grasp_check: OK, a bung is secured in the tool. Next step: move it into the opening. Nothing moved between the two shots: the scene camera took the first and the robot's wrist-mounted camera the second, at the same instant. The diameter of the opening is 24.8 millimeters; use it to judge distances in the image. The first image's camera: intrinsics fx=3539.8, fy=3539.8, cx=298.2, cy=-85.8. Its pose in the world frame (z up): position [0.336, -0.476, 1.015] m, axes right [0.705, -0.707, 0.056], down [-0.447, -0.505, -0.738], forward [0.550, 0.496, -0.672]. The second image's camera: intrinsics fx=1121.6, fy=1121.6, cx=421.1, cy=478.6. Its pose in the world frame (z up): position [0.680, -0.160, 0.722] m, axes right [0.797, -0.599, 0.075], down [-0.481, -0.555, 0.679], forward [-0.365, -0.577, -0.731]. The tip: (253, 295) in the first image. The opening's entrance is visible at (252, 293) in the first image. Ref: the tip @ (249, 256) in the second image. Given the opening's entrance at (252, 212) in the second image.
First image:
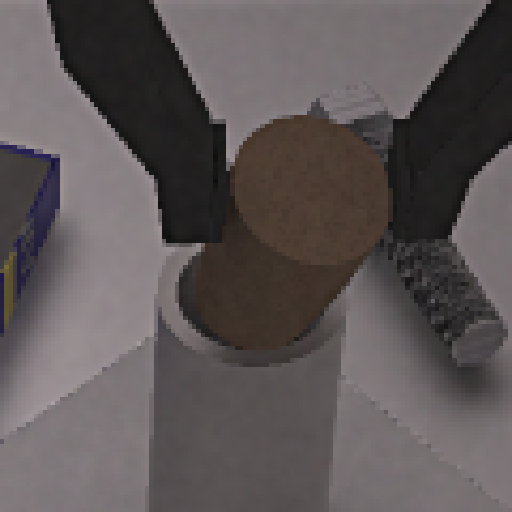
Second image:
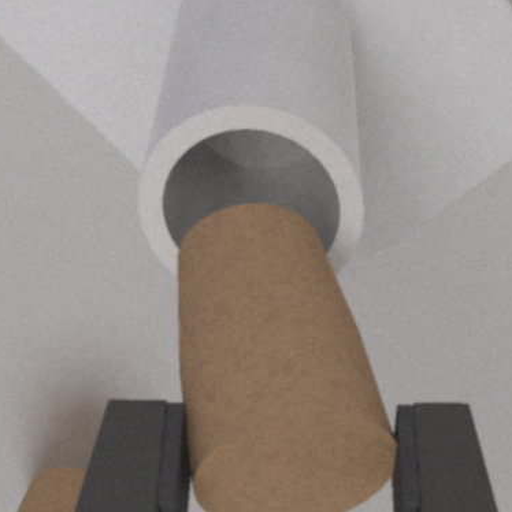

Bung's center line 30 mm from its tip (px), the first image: (301, 209)
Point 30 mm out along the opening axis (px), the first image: (261, 166)
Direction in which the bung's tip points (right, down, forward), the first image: [-0.26, 0.53, 0.81]
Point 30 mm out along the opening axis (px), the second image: (243, 337)
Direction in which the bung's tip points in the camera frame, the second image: [-0.24, -0.83, 0.50]
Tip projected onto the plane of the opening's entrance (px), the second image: (250, 239)
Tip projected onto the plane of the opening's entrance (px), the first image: (251, 313)
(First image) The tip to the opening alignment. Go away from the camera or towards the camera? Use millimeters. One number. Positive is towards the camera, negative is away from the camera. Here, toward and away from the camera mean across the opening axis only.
-4.4
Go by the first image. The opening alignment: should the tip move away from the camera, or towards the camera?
Away
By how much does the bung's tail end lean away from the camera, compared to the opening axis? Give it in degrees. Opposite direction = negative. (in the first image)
-14
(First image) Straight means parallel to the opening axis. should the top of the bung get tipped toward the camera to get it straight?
no
